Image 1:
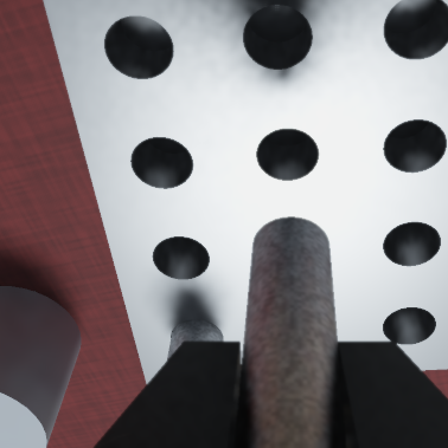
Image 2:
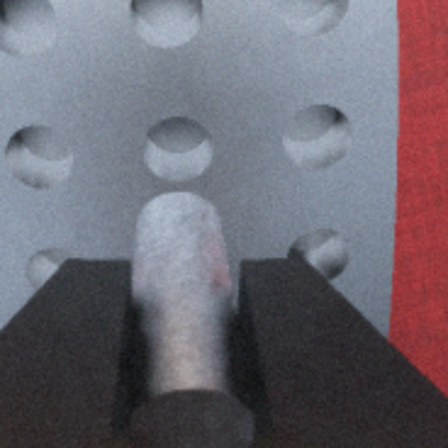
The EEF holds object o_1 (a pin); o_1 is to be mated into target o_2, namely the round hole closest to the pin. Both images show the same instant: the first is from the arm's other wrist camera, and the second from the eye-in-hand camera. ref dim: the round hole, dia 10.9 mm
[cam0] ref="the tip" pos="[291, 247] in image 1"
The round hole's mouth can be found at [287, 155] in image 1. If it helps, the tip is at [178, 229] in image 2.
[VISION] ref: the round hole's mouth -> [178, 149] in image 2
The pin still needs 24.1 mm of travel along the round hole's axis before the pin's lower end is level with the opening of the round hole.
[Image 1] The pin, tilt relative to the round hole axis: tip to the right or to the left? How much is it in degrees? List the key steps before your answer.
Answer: Tip at [291, 247]
20 mm back along its center line: [290, 374]
If it were straight, that would be at [295, 376]
The difference has a component of 4.5 px to the left
At about 9.41 px/mm, that's 4.5 / 9.41 = 0.5 mm
Its tail end leans asin(0.5 / 20) = 1° that way, so its tip points to the right
Answer: Right, 1°
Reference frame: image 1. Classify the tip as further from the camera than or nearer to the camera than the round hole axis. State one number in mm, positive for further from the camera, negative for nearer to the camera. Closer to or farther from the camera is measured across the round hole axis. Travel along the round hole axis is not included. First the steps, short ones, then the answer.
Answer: Image 1: tip at [291, 247], round hole at [287, 155]
Image 2: tip at [178, 229], round hole at [178, 149]
Let g be the gap along the axis, d the offset away from image 1's camera, and s the offset to the right in image 1
s ≈ 0.1 mm
In image 1 it looks 12.5 mm out along the axis: 0.55 g + 0.83 d = 12.5
In image 2 it looks 10.0 mm out along the axis: 0.38 g - 0.92 d + 0.02 s = 10.0
Solving: g = 24.1 mm, d = -0.9 mm
Answer: -0.9
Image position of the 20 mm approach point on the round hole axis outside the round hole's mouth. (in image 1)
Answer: [289, 232]
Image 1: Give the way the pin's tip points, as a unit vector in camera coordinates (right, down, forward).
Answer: [0.02, -0.45, 0.89]
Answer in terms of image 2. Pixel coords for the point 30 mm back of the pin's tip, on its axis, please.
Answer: [188, 393]
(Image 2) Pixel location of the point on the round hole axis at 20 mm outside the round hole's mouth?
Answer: [178, 208]
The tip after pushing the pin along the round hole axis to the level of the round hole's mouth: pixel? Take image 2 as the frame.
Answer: [177, 155]
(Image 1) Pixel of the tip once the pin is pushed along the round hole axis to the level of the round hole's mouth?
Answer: [288, 150]
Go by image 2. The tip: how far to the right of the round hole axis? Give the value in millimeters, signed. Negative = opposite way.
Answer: -0.1
